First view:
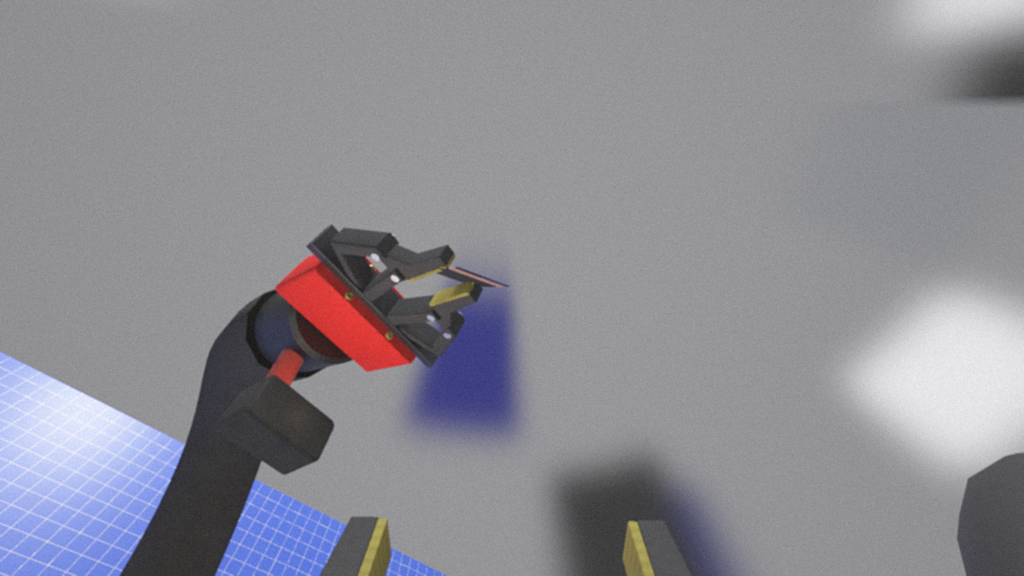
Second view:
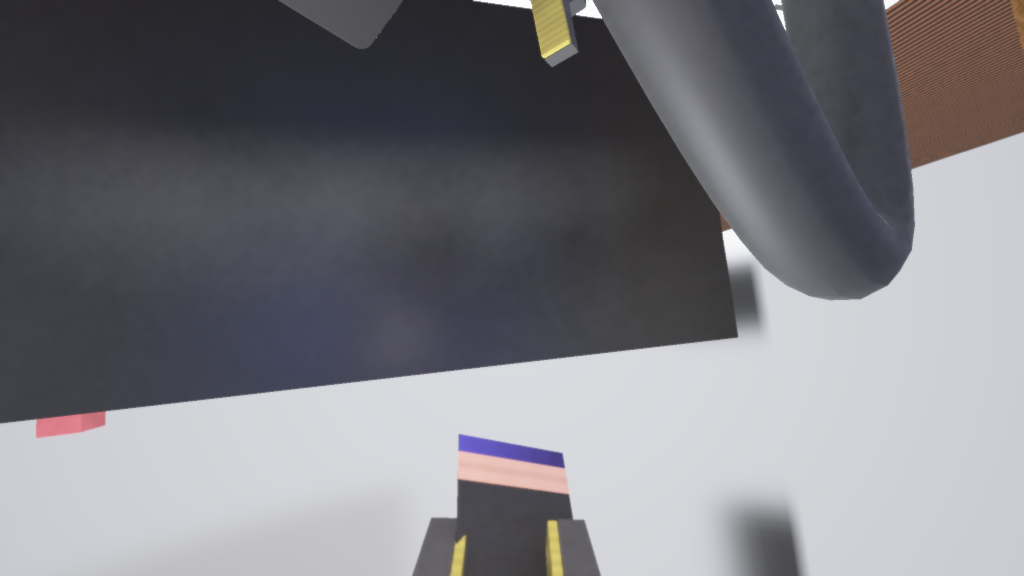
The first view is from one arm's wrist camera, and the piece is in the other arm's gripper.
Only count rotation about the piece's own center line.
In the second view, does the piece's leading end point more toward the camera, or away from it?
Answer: Away
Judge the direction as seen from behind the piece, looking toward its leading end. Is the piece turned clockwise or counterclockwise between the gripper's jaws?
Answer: Clockwise
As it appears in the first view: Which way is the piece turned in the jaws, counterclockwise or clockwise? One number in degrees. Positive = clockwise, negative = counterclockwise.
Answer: -29
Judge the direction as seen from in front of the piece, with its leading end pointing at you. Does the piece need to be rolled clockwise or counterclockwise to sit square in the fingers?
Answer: Clockwise
